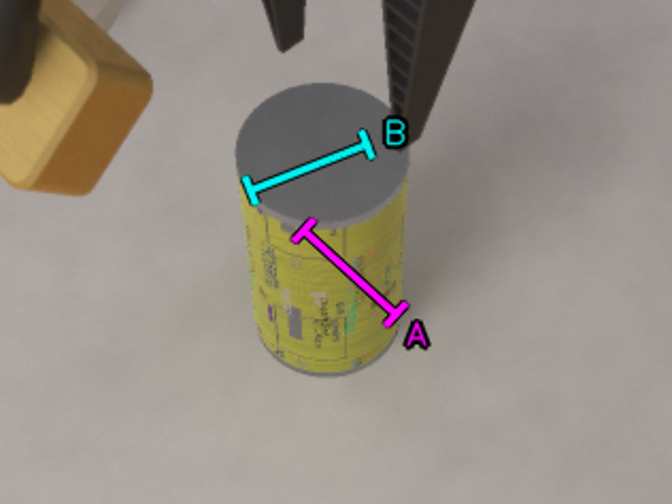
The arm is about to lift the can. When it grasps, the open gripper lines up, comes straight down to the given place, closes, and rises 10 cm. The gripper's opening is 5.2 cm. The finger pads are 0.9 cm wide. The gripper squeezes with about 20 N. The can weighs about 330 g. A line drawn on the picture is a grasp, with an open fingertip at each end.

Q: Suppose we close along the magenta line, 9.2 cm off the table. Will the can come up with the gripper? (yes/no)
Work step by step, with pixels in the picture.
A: Open fingertips: [303, 230] and [395, 314]
Way in: a finger hits the can at [305, 174].
Answer: no
